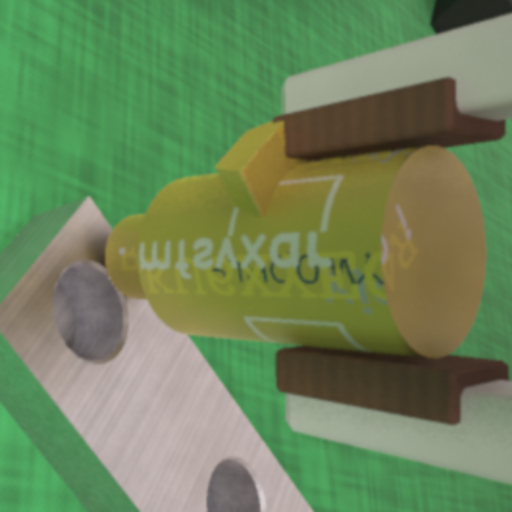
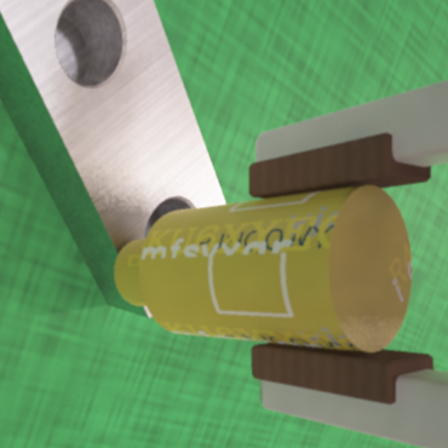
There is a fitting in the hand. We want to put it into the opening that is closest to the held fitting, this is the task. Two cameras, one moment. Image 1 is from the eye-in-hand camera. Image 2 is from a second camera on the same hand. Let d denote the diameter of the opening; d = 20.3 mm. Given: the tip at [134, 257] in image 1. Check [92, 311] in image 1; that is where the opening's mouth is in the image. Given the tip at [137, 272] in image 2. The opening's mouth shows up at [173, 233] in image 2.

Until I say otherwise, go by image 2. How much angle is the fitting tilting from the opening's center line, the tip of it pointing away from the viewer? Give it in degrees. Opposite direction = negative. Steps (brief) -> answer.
If it were straight, the fitting would be seen about 47° from end-on
It's seen about 50° from end-on
Its rear end leans 50 - 47 = 3° away from the viewer, so its tip points toward the viewer
So: -3

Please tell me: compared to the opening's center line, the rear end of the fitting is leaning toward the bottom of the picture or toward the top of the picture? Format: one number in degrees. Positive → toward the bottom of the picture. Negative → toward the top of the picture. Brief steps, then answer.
Tip at [137, 272]
30 mm back along its center line: [256, 270]
If it were straight, that would be at [249, 295]
The difference has a component of 25.7 px toward the top of the picture
At about 4.69 px/mm, that's 25.7 / 4.69 = 5.5 mm
Its rear end leans asin(5.5 / 30) = 11° that way, so its tip points toward the bottom of the picture
So: -11

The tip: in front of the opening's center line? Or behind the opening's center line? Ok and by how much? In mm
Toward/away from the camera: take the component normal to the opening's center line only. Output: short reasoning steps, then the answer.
Image 2: tip at [137, 272], opening at [173, 233]
Image 1: tip at [134, 257], opening at [92, 311]
Let g be the gap along the axis, d the offset away from image 2's camera, and s the offset downward in image 2
s ≈ 12.4 mm
In image 2 it looks -7.0 mm out along the axis: 0.77 g + 0.64 d - 0.04 s = -7.0
In image 1 it looks 10.4 mm out along the axis: 0.76 g - 0.64 d + 0.09 s = 10.4
Solving: g = 1.8 mm, d = -12.3 mm
So: 12.3 mm in front
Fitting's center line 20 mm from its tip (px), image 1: [227, 255]
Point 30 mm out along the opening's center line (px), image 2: [290, 244]
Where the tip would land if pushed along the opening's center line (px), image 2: [132, 271]
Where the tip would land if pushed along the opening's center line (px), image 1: [127, 258]
